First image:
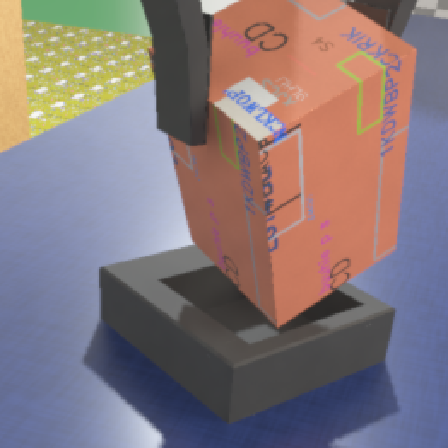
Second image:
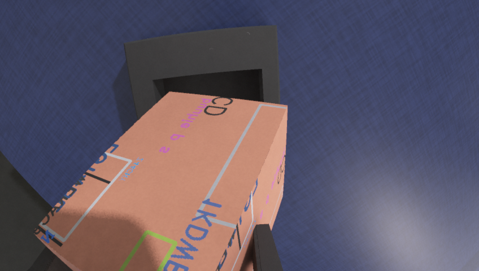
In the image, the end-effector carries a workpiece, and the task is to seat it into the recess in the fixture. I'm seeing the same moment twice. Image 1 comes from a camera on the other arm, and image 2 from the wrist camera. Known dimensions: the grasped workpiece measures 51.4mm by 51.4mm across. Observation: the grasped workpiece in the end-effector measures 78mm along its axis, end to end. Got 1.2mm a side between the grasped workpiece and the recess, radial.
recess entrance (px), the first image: (260, 292)
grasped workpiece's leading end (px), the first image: (290, 244)
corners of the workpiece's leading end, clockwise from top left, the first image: (191, 240), (302, 172), (395, 249), (277, 328)
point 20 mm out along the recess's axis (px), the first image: (265, 241)
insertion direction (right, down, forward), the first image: [-0.07, 0.83, 0.55]
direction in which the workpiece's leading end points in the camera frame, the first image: [0.11, 0.53, 0.84]
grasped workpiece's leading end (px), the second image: (229, 147)
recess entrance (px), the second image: (212, 125)
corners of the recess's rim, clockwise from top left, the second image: (152, 79), (261, 68), (266, 166), (171, 174)
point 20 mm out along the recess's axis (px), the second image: (209, 142)
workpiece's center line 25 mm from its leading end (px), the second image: (205, 186)
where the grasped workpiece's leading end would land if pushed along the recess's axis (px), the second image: (229, 131)
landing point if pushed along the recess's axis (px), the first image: (285, 291)

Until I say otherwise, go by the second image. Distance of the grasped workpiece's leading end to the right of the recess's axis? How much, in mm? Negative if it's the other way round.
9

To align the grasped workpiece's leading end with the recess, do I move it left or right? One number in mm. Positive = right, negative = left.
-9

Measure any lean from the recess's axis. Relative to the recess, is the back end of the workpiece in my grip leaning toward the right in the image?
No

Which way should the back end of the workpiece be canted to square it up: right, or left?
It should be canted right.

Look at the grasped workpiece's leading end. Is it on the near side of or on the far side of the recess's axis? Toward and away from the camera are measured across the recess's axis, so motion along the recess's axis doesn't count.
far side

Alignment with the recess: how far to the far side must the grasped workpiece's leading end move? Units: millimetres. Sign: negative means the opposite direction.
-2

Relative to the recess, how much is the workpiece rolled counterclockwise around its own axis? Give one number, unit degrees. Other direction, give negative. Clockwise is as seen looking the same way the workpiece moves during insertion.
-2.8

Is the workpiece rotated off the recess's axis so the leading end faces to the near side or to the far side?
near side
